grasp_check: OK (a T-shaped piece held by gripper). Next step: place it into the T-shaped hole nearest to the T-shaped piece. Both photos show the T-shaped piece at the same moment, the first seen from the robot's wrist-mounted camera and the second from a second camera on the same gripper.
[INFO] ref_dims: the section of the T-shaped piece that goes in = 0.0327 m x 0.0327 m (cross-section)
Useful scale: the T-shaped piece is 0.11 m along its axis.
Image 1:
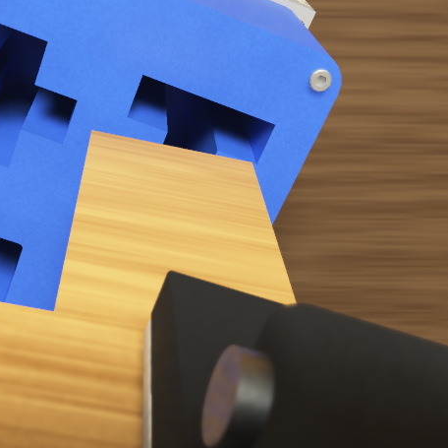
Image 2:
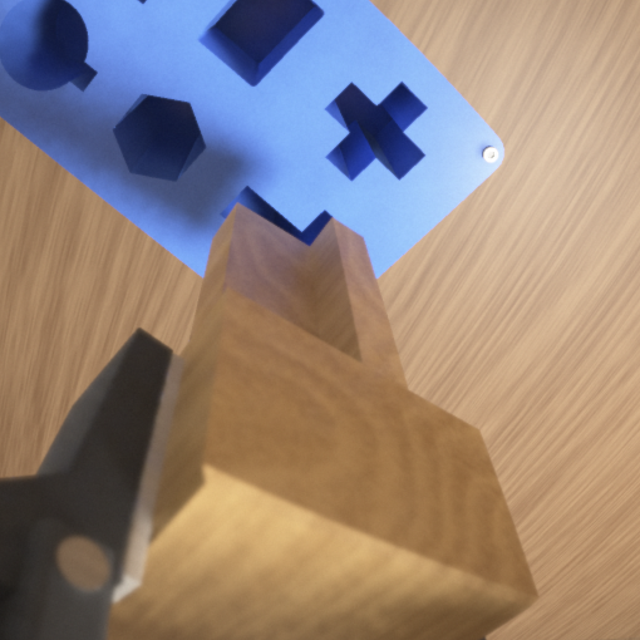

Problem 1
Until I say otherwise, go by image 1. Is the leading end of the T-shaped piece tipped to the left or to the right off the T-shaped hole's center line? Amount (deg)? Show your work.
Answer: Leading end at (155, 219)
30 mm back along its center line: (156, 293)
If it were straight, that would be at (156, 293)
The difference has a component of 0.0 px to the right
At about 5.73 px/mm, that's 0.0 / 5.73 = 0.0 mm
Its rear end leans asin(0.0 / 30) = 0° that way
Answer: 0°
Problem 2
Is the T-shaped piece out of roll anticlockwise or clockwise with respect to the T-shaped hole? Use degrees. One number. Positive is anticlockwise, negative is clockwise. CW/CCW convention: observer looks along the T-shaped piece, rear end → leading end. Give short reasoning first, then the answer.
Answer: Across its leading end, its midline runs from (78, 204) to (231, 234)
Matched to the T-shaped hole, that would run from (81, 193) to (227, 244)
So it's rolled about 9° anticlockwise
Answer: 9
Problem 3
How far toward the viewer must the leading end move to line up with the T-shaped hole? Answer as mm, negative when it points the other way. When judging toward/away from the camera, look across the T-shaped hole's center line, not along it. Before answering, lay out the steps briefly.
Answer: Image 1: leading end at (155, 219), T-shaped hole at (183, 163)
Image 2: leading end at (277, 252), T-shaped hole at (273, 233)
Let g be the gap along the axis, d the offset away from image 1's camera, and s the offset to the right in image 1
s ≈ -6.9 mm
In image 1 it looks 10.8 mm out along the axis: 0.36 g + 0.93 d + 0.05 s = 10.8
In image 2 it looks 4.9 mm out along the axis: 0.4 g - 0.27 d + 0.87 s = 4.9
Solving: g = 28.0 mm, d = 1.1 mm
Answer: 1.1
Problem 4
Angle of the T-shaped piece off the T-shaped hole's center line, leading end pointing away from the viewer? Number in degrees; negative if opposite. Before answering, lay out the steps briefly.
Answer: If it were straight, the T-shaped piece would be seen about 25° from end-on
It's seen about 25° from end-on
Its rear end leans 25 - 25 = 0°
Answer: 0
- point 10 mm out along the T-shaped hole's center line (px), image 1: (184, 179)
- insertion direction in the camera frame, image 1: [0.00, -0.48, 0.88]
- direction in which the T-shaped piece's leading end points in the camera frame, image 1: [0.00, -0.48, 0.88]
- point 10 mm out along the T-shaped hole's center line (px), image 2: (273, 247)
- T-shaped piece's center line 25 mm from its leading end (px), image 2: (277, 299)
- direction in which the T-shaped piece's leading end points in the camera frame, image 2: [0.00, -0.48, 0.88]
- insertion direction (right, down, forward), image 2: [0.00, -0.48, 0.88]
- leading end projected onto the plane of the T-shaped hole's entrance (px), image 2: (277, 213)
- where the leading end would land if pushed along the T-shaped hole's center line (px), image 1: (154, 169)
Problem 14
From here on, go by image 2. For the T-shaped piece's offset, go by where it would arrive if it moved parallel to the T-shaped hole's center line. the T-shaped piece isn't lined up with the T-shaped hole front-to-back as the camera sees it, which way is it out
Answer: forward, toward the camera
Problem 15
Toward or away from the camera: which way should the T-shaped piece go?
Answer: Away from the camera
